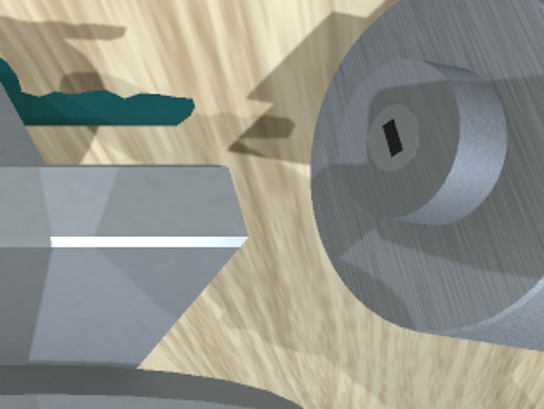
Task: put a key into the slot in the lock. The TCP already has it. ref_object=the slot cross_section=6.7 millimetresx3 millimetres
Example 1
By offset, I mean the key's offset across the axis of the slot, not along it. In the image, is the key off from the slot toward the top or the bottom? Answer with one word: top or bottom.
bottom

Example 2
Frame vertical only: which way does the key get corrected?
Toward the top

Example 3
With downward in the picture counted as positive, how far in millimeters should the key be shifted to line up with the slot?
-0.9 mm

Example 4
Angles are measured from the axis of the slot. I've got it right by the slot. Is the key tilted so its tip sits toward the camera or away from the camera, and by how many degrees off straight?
Tip toward the camera, 4°

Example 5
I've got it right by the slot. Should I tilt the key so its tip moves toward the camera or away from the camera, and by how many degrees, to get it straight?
Tip away from the camera, 4°

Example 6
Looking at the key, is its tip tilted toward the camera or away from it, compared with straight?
toward

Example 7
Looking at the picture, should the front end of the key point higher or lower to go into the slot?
lower
